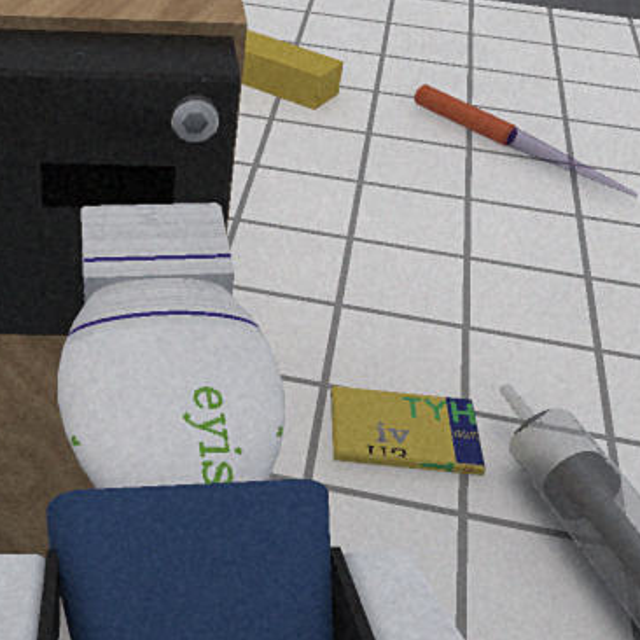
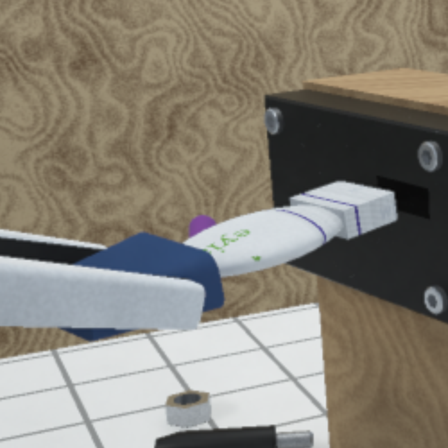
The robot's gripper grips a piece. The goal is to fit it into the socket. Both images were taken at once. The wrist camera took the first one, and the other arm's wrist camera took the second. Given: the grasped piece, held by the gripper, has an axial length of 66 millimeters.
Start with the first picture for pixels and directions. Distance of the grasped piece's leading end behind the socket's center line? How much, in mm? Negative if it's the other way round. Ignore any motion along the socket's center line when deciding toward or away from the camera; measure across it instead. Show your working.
The first picture: tip at (150,222), socket at (108,186)
The second picture: tip at (369,199), socket at (402,196)
Let g be the gap along the axis, d the offset away from the first picture's camera, and s the offset to the right in the first picture
s ≈ 5.3 mm
In the first picture it looks 4.2 mm out along the axis: 0.51 g + 0.86 d - 0.03 s = 4.2
In the second picture it looks 6.7 mm out along the axis: 0.8 g + 0.16 d - 0.57 s = 6.7
Solving: g = 12.6 mm, d = -2.4 mm
Answer: -2.4

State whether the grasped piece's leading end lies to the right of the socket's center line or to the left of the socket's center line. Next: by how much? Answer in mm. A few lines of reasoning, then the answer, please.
Tip at (150,222), socket at (108,186)
Gap along the axis ≈ 12.7 mm
Pushed straight in, it lands at (148,170)
Its miss has a component of 40.2 px to the right
Scale that way ≈ 7.57 px/mm
Offset = 40.2 / 7.57 = 5.3 mm
Answer: 5.3 mm right

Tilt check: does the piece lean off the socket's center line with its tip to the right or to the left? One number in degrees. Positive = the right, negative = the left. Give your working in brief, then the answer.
Tip at (150,222)
50 mm back along its center line: (194,572)
If it were straight, that would be at (162,540)
The difference has a component of 34.0 px to the right
At about 11.49 px/mm, that's 34.0 / 11.49 = 3.0 mm
Its tail end leans asin(3.0 / 50) = 3° that way, so its tip points to the left
Answer: -3

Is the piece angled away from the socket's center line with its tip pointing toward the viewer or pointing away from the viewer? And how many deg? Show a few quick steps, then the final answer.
Tip at (150,222)
50 mm back along its center line: (194,572)
If it were straight, that would be at (162,540)
The difference has a component of 35.4 px away from the viewer
At about 7.48 px/mm, that's 35.4 / 7.48 = 4.7 mm
Its tail end leans asin(4.7 / 50) = 5° that way, so its tip points toward the viewer
Answer: 5° toward

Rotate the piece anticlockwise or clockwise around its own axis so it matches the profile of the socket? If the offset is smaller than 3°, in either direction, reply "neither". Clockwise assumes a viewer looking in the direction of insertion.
neither

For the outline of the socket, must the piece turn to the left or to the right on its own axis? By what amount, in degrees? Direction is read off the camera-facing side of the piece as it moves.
1° right

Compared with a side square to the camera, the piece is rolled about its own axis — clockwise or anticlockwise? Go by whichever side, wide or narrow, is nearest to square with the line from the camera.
clockwise
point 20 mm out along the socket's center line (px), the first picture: (106,274)
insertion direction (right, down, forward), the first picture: [-0.04, -0.62, 0.78]
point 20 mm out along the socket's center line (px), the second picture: (325,214)
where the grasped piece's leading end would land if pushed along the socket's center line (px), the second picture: (417,188)
